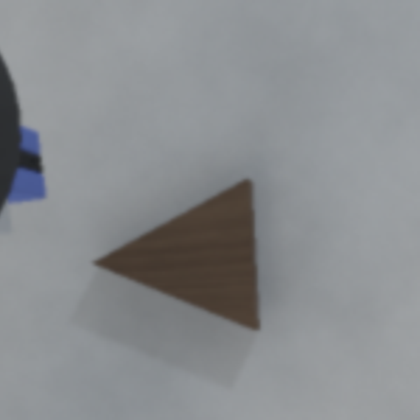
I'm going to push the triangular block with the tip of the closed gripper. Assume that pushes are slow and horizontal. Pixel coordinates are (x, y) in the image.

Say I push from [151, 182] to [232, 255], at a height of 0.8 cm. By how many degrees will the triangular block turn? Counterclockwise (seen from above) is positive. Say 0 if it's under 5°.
-21
